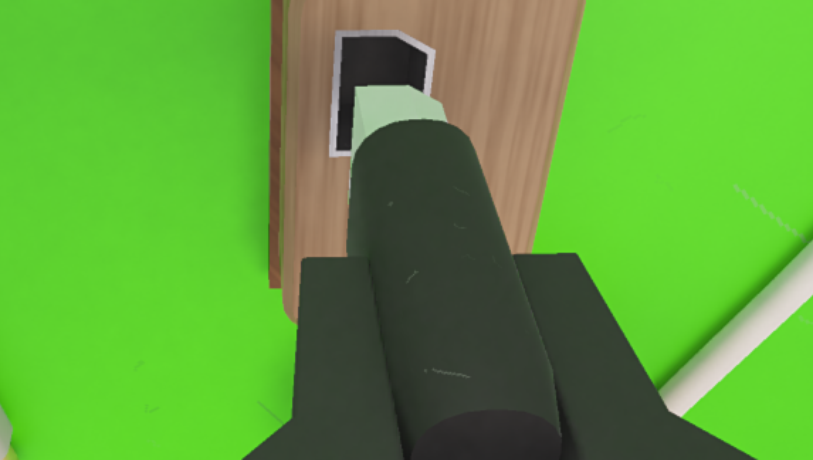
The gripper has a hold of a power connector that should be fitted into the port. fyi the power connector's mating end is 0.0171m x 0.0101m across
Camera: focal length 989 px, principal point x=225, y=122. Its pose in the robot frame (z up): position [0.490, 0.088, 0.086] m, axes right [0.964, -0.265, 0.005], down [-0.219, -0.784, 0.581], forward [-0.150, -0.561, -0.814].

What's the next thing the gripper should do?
It's lined up and straight, so guide it straight in.

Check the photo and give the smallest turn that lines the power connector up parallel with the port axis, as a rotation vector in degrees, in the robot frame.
[0, 0, 0]

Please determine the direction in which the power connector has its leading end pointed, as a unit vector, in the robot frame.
[0.00, 0.00, -1.00]

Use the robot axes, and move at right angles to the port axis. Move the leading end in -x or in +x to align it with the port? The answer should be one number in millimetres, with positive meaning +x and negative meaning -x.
0
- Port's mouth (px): x=381, y=95
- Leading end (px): x=393, y=143
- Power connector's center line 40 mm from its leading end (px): x=459, y=415
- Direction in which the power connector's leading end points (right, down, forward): [0.00, -0.58, 0.82]

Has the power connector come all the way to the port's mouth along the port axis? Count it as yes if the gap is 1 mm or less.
No
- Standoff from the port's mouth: 11 mm
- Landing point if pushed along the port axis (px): x=381, y=93
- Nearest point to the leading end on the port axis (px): x=392, y=145
